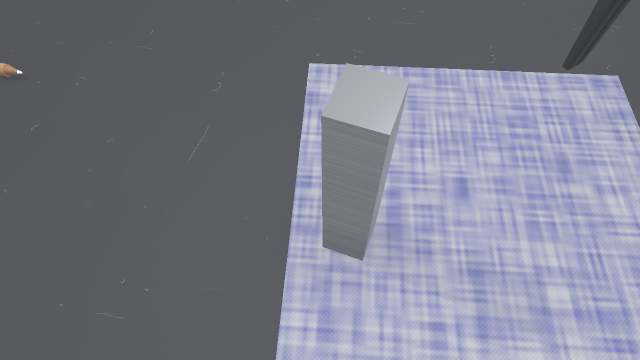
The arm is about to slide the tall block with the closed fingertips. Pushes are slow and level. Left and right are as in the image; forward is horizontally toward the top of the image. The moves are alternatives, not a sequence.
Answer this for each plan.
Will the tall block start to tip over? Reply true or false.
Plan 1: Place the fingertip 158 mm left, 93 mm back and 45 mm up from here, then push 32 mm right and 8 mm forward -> true
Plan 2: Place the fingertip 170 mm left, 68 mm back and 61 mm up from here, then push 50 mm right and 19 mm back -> true
